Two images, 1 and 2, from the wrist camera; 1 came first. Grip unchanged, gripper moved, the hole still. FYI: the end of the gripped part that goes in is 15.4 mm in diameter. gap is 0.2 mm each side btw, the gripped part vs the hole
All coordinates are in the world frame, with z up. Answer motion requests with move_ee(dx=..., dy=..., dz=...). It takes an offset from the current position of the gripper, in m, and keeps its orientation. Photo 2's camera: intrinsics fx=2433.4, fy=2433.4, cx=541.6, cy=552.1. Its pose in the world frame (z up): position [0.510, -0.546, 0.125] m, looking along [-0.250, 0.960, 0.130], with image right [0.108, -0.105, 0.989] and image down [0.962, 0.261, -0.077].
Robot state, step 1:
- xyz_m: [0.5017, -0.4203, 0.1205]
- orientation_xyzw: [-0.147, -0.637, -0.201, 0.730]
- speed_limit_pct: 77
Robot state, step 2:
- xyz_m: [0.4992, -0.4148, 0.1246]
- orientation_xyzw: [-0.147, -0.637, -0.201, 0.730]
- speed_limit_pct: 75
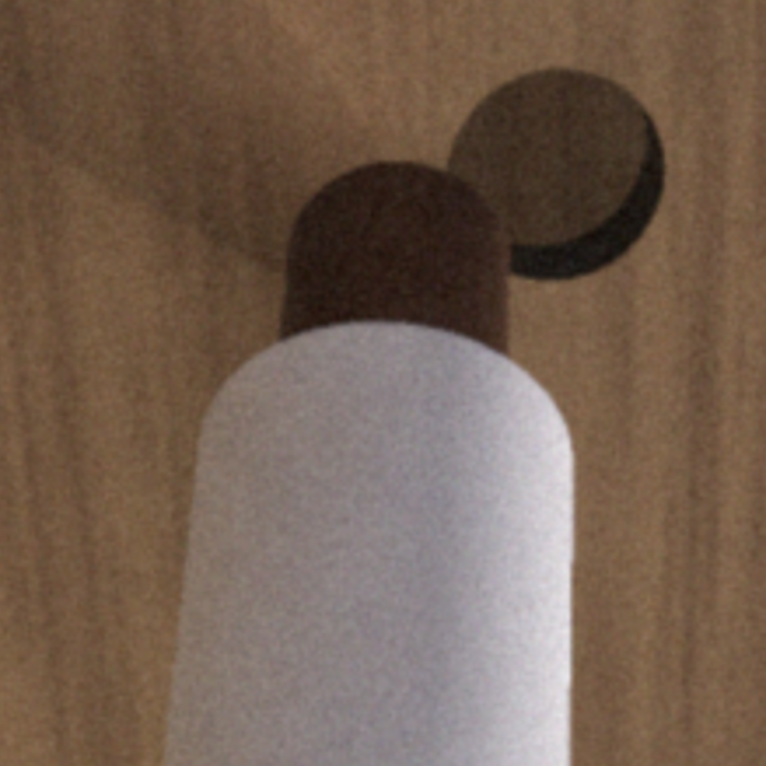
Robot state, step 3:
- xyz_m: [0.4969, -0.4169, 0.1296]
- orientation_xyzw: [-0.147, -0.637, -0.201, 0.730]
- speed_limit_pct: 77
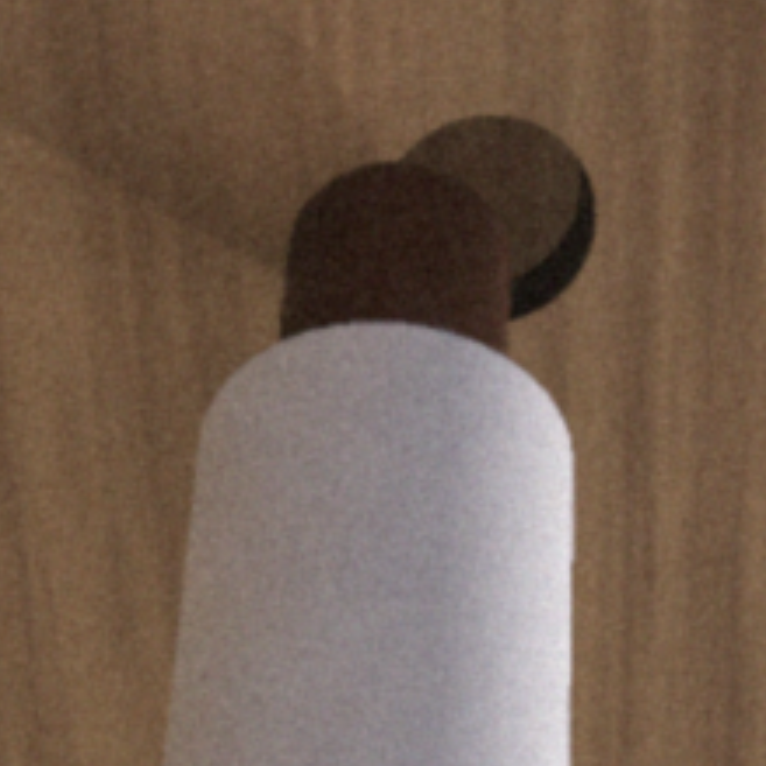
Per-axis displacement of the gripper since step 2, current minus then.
[-0.0023, -0.0021, 0.0050]
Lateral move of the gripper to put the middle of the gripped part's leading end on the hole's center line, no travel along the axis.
move_ee(dx=0.0000, dy=0.0000, dz=0.0065)
